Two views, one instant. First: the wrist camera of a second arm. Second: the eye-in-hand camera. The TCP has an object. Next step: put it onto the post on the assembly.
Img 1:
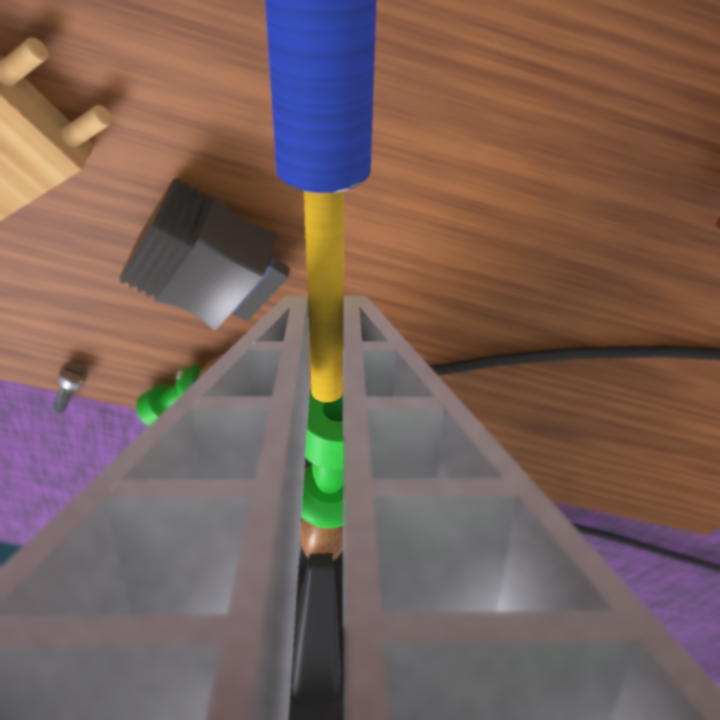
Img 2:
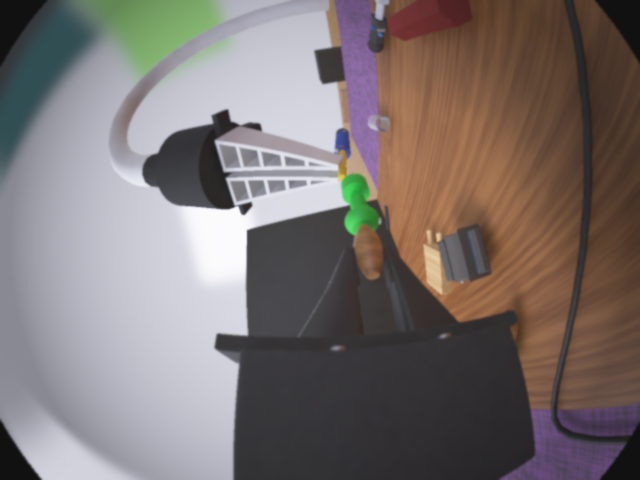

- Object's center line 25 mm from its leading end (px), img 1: (330, 475)
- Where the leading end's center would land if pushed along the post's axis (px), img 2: (353, 175)
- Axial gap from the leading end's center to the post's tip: 11.4 mm

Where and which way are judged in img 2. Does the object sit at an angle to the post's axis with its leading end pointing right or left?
Left
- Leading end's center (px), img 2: (353, 184)
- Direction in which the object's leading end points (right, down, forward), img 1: [0.10, -0.68, -0.72]
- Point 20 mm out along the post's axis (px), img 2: (342, 194)

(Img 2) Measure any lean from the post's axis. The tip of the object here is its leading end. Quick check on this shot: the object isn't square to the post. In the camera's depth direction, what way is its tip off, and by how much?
Toward the camera, 4.4°

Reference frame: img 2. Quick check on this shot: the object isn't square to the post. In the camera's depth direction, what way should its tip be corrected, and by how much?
Away from the camera, 4.4°
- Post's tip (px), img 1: (327, 393)
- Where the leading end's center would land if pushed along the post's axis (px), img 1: (337, 369)

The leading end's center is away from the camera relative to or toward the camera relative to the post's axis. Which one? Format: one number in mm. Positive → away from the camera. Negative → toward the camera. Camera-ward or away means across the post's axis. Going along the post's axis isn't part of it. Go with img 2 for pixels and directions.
-1.7

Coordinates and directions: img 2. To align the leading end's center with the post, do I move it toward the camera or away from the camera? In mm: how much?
1.7 mm away
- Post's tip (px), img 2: (342, 178)
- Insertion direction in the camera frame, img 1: [0.02, -0.75, -0.66]
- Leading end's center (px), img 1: (337, 409)

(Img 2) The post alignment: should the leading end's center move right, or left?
Left

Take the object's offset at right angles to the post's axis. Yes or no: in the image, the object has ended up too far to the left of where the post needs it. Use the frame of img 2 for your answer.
No
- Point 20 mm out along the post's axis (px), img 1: (328, 461)

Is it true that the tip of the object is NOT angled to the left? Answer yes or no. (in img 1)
yes

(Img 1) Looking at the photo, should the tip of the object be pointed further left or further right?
It should be pointed further left.
